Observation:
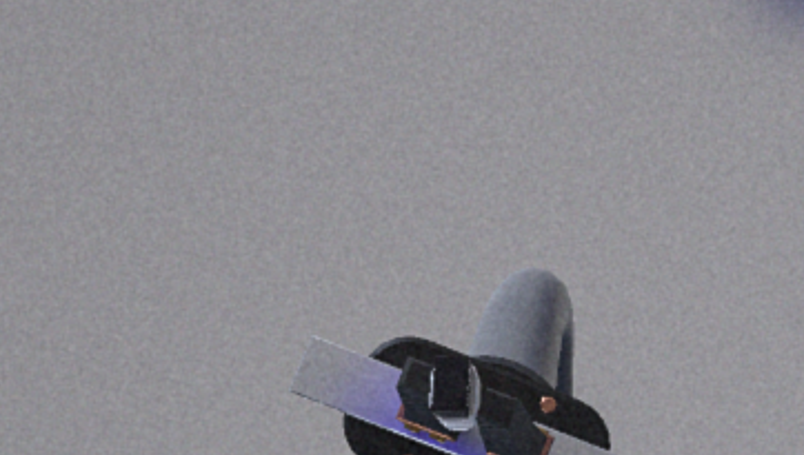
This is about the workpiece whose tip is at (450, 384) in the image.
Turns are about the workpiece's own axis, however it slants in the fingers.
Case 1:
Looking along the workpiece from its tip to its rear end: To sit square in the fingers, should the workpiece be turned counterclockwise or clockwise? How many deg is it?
clockwise, 18 degrees
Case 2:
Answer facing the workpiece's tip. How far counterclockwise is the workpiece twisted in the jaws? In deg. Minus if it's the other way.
18
